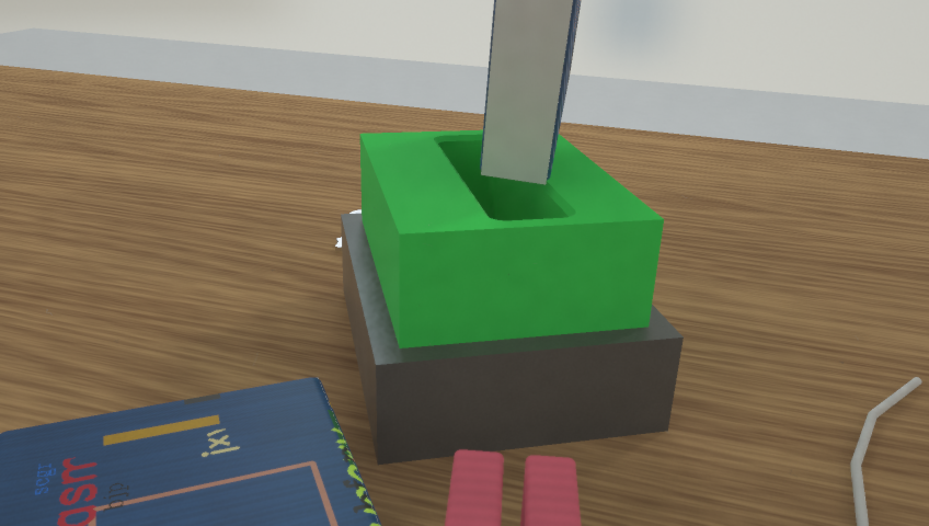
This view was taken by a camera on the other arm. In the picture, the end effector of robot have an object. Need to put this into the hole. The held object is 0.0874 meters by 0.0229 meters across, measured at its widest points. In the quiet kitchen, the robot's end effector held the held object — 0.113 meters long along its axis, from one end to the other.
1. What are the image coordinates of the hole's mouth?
(495, 170)
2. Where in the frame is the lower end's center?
(529, 117)
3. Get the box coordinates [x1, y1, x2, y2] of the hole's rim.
[436, 135, 573, 219]
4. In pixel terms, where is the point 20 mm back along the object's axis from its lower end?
(535, 65)
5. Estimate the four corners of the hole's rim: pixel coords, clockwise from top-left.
(436, 137), (496, 135), (573, 214), (494, 219)
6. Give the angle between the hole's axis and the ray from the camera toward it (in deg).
72
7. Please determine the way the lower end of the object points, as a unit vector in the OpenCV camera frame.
[-0.06, 0.79, 0.61]
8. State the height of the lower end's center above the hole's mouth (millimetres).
13.0
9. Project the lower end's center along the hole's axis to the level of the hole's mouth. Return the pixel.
(527, 152)
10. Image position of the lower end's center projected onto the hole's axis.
(497, 133)
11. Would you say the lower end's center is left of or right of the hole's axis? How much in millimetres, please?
10.7 mm right
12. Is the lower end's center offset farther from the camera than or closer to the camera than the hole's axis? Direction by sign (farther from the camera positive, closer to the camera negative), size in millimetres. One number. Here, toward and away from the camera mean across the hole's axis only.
24.3
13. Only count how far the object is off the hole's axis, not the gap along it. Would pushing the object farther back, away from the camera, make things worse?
Yes
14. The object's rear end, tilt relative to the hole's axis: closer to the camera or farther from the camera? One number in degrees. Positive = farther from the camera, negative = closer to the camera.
-14
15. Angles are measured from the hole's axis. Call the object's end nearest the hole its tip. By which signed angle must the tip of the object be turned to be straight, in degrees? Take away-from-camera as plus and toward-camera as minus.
-14°
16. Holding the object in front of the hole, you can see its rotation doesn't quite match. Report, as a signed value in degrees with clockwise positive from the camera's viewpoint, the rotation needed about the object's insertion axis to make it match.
-23 degrees
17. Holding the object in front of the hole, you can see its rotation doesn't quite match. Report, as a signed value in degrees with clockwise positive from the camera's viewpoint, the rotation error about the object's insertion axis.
+23 degrees
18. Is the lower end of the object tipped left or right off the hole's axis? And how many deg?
3° left
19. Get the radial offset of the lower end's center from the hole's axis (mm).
26.6
